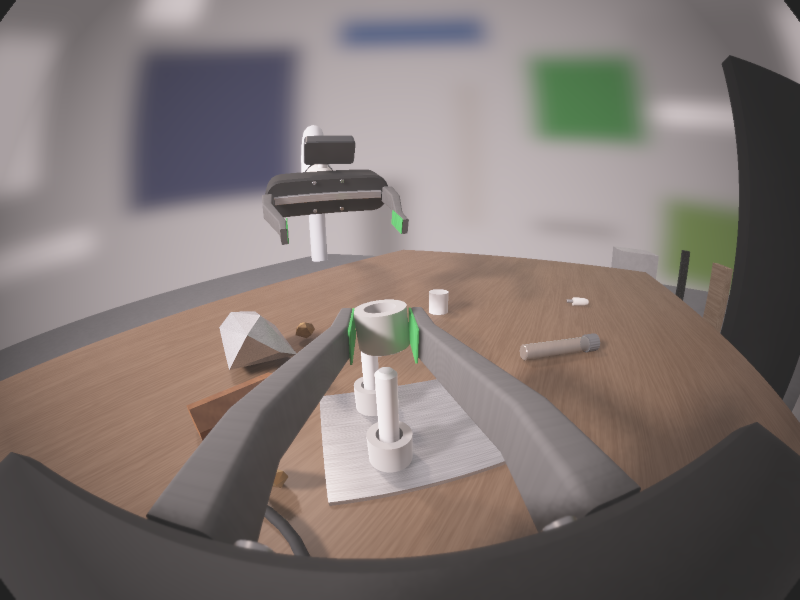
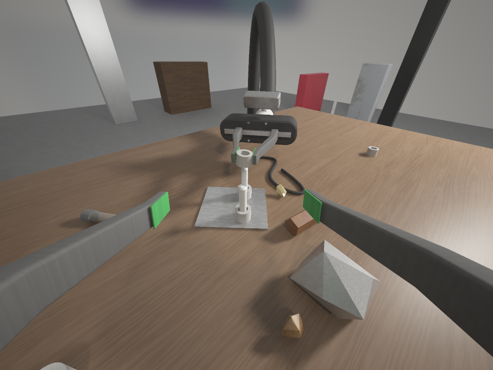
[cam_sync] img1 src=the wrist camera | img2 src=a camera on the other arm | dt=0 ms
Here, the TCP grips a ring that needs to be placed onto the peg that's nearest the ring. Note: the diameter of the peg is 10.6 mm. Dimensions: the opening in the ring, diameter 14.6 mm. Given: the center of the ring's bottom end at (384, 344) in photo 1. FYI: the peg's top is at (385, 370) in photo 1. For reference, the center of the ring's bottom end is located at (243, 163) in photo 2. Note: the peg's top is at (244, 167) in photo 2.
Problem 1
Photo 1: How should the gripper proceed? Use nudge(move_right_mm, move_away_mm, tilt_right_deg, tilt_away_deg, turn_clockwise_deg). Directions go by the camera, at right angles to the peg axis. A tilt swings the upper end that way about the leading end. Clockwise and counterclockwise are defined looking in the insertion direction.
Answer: nudge(-0.1, -6.4, 5, 0, 0)
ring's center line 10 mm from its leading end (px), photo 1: (381, 324)
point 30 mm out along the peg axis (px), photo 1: (382, 308)
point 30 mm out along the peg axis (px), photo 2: (244, 150)
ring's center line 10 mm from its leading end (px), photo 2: (244, 158)
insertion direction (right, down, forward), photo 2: [-0.02, 0.81, 0.58]
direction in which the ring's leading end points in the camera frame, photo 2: [-0.10, 0.80, 0.59]
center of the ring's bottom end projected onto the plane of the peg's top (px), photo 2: (243, 169)
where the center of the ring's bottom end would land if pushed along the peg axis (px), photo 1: (385, 363)
